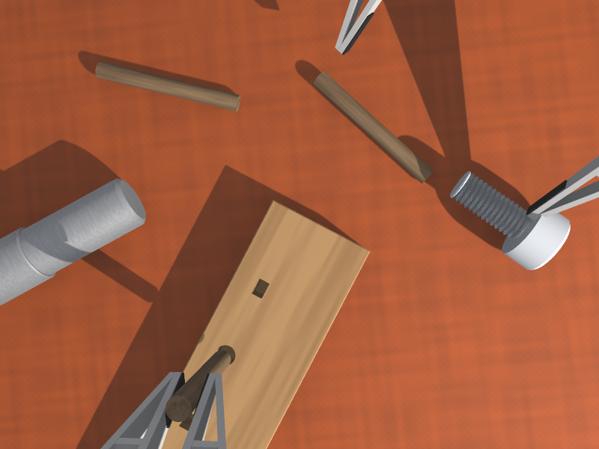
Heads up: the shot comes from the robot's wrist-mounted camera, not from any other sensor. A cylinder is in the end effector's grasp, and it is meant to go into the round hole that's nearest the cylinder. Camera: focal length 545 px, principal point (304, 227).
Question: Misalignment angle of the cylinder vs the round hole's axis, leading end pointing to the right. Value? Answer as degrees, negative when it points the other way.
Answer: 0

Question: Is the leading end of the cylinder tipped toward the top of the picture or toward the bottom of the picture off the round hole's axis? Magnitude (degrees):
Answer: 0 degrees

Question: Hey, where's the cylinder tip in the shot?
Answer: (221, 359)

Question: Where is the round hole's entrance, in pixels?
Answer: (225, 355)

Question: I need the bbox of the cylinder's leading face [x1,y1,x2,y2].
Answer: [212, 350, 230, 368]

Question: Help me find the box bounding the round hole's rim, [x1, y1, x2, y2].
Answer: [215, 345, 235, 365]

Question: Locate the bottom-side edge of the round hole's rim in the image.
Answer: (225, 365)

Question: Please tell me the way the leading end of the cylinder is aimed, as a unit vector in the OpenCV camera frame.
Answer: [0.04, 0.03, 1.00]

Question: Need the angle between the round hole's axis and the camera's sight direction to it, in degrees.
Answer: 15 degrees

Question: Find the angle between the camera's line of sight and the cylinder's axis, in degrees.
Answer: 16 degrees

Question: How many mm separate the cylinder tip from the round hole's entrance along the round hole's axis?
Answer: 7.5 mm

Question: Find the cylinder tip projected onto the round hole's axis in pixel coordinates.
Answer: (221, 359)

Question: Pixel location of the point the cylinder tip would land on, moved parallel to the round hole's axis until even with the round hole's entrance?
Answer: (225, 355)
